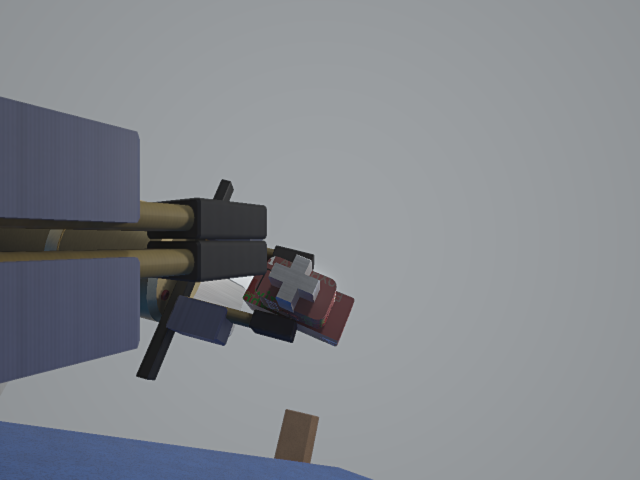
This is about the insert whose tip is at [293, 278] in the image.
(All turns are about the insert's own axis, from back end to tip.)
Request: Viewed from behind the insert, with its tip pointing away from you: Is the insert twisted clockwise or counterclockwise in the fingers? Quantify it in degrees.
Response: counterclockwise, 9°

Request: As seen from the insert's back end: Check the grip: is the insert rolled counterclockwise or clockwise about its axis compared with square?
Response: counterclockwise

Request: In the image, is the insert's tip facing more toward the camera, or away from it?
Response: toward
